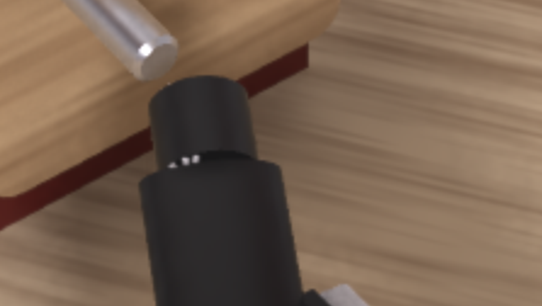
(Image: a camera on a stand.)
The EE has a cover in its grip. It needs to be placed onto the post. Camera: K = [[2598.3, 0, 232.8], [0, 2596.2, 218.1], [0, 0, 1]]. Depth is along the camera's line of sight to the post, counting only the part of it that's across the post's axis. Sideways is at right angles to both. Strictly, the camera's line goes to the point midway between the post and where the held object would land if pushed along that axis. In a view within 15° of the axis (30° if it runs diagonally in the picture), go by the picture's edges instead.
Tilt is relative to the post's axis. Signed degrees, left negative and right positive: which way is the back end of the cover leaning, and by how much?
-29°
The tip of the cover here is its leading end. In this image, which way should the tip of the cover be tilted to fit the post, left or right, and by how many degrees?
Left, 29 degrees
